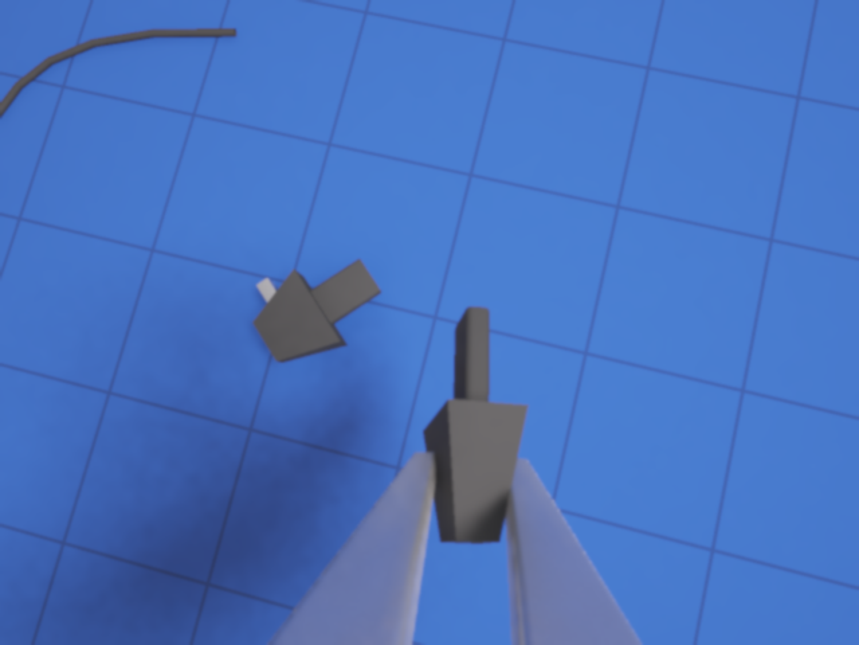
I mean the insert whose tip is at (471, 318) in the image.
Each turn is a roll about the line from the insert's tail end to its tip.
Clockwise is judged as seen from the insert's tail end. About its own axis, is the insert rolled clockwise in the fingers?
yes
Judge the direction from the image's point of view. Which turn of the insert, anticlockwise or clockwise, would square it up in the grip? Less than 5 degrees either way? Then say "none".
anticlockwise
